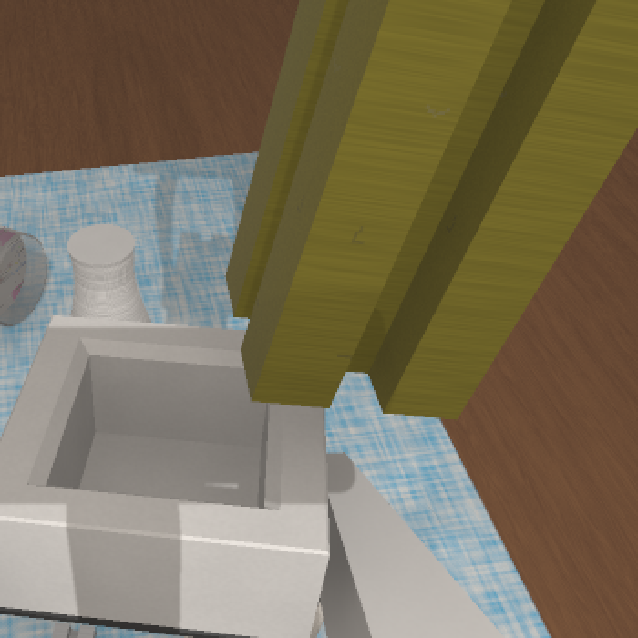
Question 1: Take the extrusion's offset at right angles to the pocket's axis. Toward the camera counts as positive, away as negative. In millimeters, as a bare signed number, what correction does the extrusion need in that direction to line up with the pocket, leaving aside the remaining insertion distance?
10.2
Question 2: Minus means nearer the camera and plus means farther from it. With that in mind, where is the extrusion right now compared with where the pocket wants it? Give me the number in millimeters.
+10.2 mm
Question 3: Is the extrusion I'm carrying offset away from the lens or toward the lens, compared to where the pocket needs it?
It's offset away from the lens.
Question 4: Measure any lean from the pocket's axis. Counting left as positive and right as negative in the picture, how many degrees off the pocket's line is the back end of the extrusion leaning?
-10°
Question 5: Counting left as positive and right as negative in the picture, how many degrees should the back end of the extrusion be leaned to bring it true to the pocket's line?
10°
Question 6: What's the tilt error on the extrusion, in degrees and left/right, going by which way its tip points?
10° left
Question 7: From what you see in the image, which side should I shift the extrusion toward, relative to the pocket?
The left
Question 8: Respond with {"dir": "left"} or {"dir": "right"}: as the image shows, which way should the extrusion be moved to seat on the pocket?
{"dir": "left"}
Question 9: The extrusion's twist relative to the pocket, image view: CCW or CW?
CCW
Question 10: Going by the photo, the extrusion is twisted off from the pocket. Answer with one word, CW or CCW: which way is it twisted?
CCW
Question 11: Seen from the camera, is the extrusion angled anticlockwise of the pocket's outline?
Yes
